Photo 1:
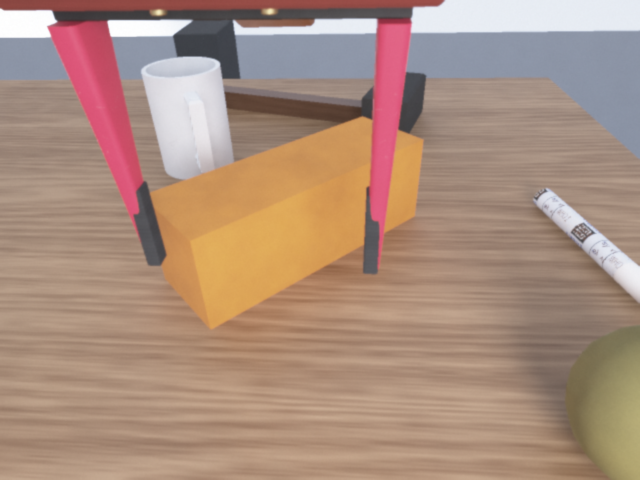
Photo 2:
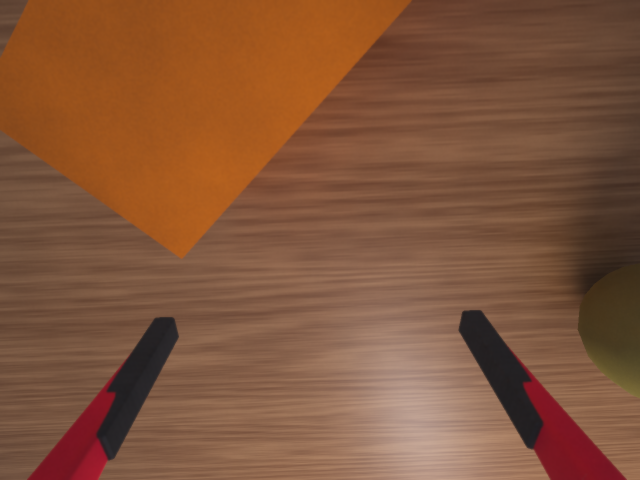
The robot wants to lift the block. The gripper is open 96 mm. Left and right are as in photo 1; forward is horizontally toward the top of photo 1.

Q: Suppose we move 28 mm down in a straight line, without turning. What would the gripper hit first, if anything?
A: Nothing
